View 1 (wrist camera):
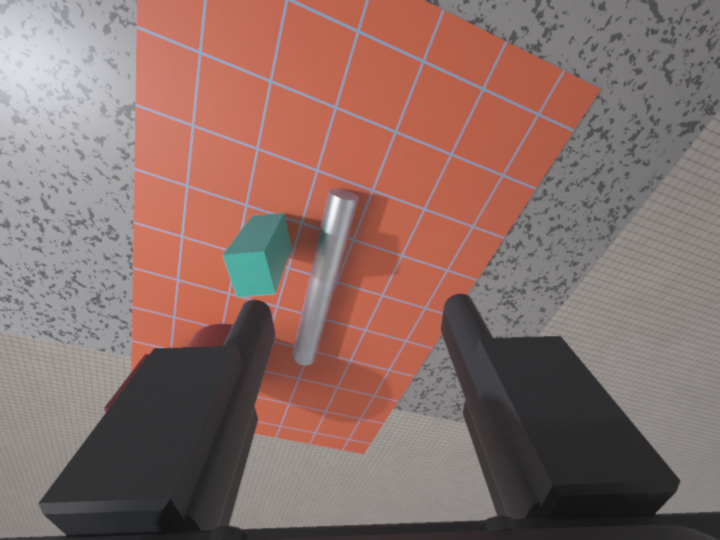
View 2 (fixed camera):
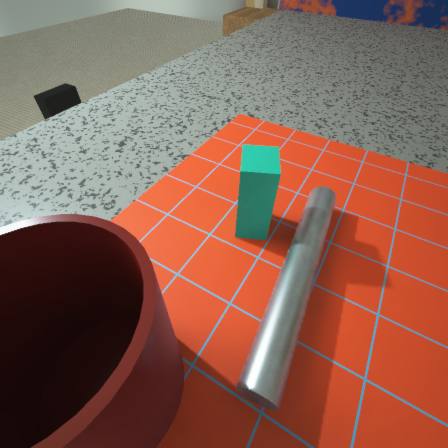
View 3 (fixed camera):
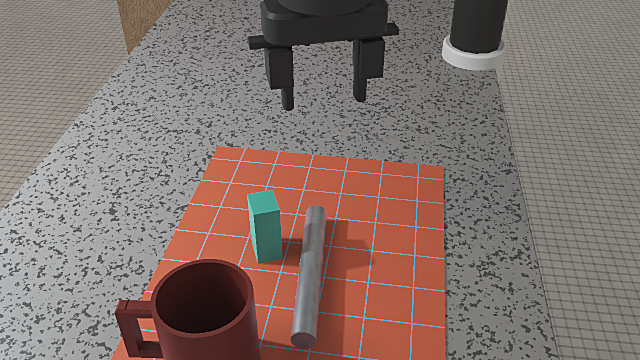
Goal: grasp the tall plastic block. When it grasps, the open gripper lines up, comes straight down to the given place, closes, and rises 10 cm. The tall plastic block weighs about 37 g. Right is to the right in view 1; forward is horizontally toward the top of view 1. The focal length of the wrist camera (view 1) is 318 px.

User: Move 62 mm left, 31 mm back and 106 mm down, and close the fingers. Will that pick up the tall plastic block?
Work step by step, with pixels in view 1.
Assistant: Open fingertips: (219, 255) and (302, 252)
Their height above the table: 32 mm
Way in: clear.
The fingers overlap it by 29 mm from their tips.
Width at the pads: 23 mm
Once gripped, the pads press on it head-on.
Weight: about 37 g
Center of mass: (262, 251), 1 mm horizontally from the middle of where it's gripped
The pads can hold that.
Answer: Yes

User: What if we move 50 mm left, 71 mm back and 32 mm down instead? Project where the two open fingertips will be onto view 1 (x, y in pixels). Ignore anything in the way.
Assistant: (209, 388) and (313, 385)

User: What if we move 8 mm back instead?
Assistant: (277, 338) and (437, 333)

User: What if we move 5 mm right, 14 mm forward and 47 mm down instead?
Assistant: (304, 222) and (430, 219)

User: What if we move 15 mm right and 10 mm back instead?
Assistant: (322, 341) and (480, 336)
